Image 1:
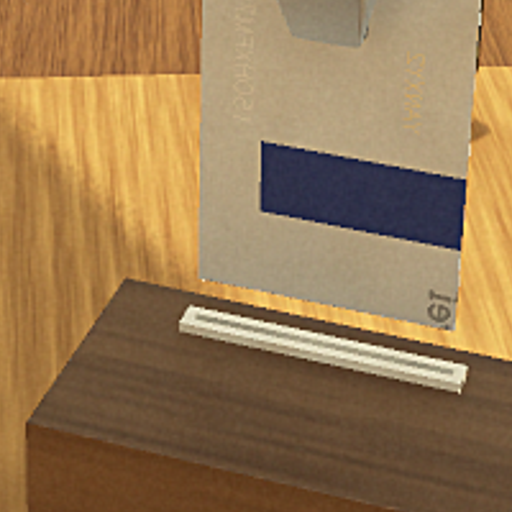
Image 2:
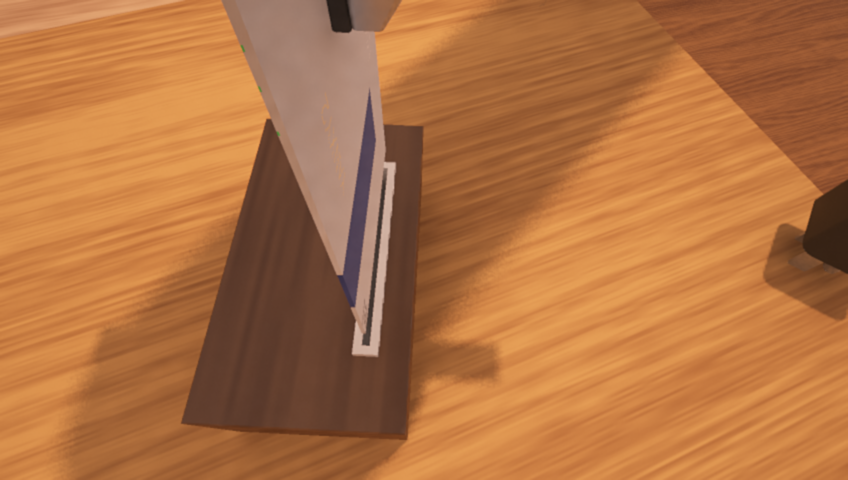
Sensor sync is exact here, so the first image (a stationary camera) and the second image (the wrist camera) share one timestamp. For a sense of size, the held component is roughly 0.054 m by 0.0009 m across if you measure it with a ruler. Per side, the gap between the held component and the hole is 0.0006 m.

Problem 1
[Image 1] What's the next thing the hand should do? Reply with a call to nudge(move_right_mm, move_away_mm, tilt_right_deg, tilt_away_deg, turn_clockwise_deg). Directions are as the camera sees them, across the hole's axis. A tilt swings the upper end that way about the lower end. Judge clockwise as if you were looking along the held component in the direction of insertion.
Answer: nudge(-0.1, -0.4, 0, 0, 0)
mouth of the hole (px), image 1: (321, 343)
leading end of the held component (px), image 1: (324, 304)
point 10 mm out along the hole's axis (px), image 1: (324, 303)
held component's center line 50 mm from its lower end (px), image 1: (334, 87)
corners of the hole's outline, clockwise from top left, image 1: (197, 313), (453, 369), (451, 375), (194, 319)
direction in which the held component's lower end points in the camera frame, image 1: [-0.02, 0.90, 0.44]
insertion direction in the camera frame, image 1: [-0.03, 0.90, 0.44]
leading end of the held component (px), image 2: (374, 231)
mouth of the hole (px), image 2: (376, 247)
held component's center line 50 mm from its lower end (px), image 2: (348, 79)
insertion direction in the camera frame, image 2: [-0.02, 0.45, 0.89]
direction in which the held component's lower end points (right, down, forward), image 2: [-0.02, 0.46, 0.89]
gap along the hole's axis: 10 mm
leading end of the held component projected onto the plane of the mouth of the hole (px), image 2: (377, 247)
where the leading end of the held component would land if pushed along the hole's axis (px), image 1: (322, 342)
